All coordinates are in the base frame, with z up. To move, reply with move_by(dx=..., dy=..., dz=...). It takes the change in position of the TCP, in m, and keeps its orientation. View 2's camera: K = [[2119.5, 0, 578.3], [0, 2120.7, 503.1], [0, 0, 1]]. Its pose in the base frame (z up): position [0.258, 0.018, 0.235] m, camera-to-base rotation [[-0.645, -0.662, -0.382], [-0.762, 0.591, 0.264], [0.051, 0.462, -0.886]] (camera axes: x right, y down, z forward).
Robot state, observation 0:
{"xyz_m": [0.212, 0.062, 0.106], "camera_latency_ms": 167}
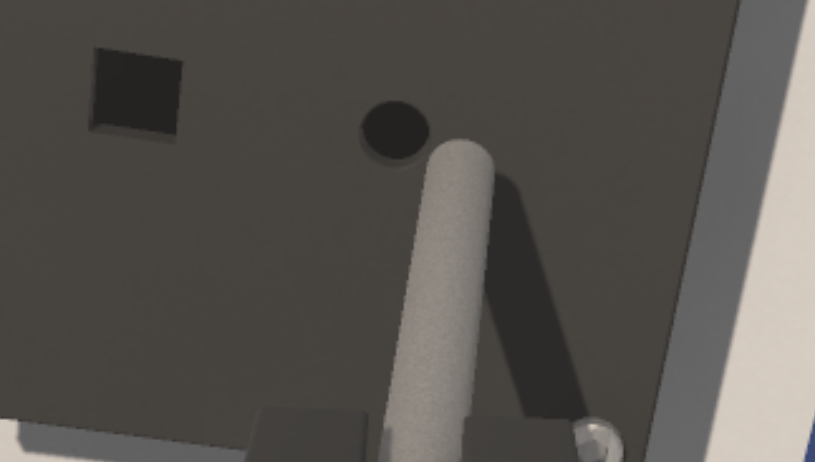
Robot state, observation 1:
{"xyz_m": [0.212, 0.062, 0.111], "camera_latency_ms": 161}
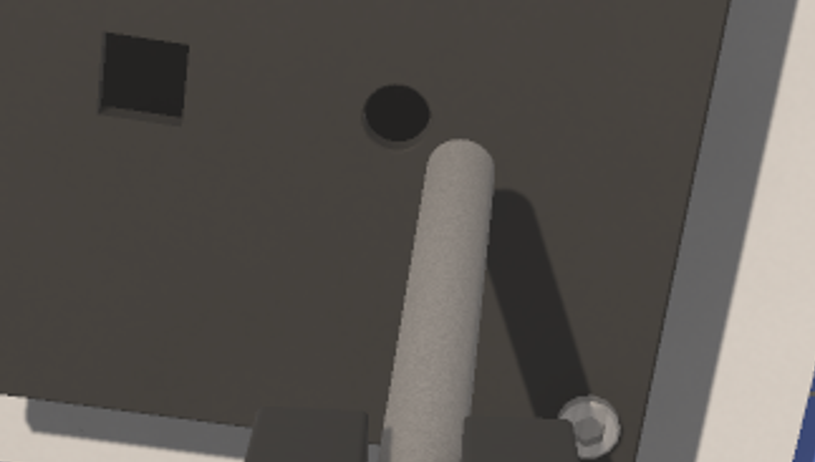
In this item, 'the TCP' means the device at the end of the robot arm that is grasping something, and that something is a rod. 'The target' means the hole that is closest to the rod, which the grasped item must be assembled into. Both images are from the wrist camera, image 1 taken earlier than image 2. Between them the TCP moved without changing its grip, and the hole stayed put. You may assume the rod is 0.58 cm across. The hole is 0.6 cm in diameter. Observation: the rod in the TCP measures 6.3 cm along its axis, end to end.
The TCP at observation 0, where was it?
[0.212, 0.062, 0.106]
